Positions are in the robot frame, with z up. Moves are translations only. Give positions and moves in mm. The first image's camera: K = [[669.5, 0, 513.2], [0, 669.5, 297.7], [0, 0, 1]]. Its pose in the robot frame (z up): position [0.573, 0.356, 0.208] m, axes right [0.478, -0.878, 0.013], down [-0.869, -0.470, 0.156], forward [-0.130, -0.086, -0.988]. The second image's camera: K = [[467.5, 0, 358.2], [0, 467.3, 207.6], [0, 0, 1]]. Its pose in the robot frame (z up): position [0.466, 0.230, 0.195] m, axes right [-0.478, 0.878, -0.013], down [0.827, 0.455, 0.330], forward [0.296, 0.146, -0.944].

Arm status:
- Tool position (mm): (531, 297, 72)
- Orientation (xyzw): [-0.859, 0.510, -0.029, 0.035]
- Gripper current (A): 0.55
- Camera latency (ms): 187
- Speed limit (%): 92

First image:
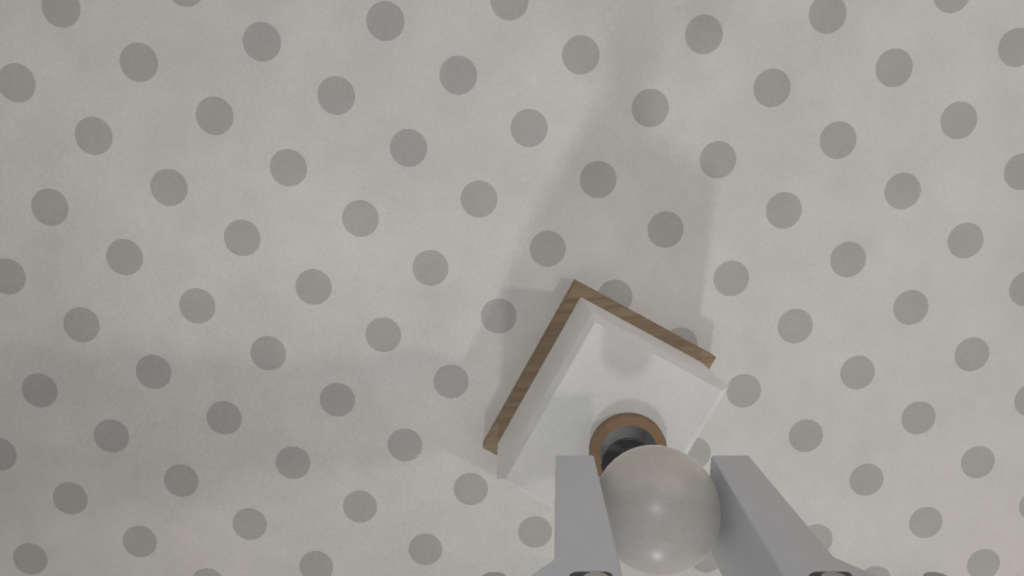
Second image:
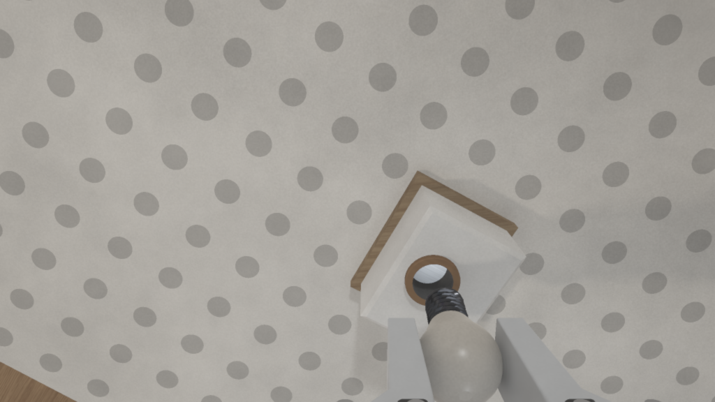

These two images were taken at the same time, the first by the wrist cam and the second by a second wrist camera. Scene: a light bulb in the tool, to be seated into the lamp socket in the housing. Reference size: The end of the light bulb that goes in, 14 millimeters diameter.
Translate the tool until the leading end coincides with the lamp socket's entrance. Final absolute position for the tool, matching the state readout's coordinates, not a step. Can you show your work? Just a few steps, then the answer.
Now at (531, 297, 72)
Move by (0, -3, -11)
x: 531 + 0 = 531
y: 297 - 3 = 294
z: 72 - 11 = 61
So: (531, 294, 61)

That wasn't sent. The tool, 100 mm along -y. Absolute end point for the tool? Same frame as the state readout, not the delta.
(531, 197, 72)
